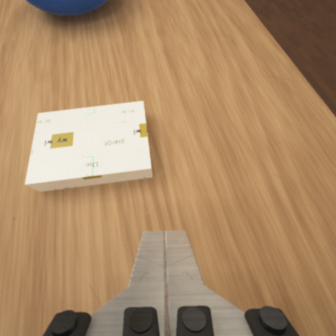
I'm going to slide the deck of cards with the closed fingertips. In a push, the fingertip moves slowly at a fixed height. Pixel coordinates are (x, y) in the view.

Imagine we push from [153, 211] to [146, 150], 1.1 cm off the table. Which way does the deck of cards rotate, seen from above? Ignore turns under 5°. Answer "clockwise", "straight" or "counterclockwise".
counterclockwise
